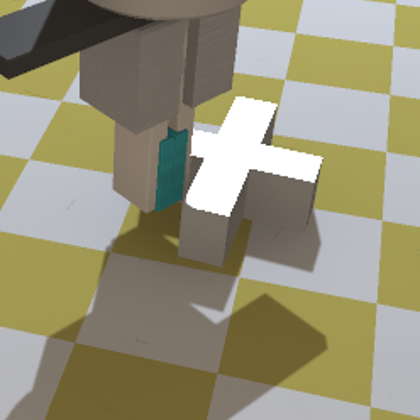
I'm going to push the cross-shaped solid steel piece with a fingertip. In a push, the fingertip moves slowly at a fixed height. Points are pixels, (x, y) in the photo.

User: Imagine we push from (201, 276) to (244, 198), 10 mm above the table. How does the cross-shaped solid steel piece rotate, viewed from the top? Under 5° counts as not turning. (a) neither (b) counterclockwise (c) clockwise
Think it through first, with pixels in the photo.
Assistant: In the photo, it goes mostly up.
The center of mass is at (230, 176).
The push's line passes right of the center of mass.
Pushing up, right of the center of mass, turns it counterclockwise.
Answer: b
